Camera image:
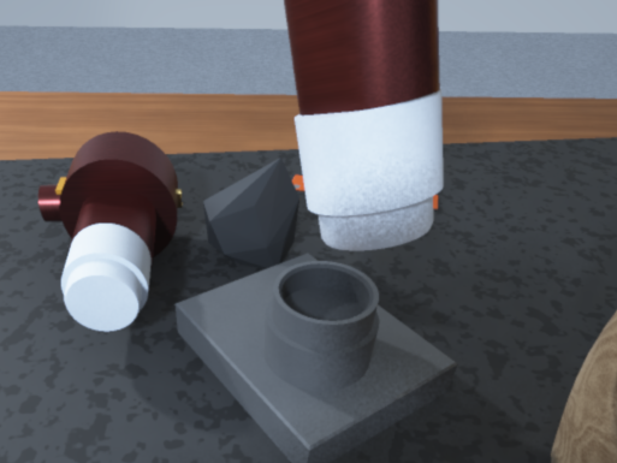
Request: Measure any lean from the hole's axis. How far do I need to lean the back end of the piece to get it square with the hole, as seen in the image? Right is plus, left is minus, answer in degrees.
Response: 15.8°
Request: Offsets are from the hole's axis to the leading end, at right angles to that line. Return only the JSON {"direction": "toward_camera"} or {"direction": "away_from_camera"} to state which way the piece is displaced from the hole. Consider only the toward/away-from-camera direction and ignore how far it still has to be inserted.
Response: {"direction": "toward_camera"}
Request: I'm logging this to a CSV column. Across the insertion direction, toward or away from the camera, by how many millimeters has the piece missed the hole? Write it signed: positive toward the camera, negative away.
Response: 16.8
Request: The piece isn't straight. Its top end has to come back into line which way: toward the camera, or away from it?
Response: toward
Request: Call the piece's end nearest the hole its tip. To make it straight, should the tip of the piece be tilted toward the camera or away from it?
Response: The tip should be tilted 11.7° away from the camera.
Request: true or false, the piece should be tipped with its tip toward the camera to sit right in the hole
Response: false
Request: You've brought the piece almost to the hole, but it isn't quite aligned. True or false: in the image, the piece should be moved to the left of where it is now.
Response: True
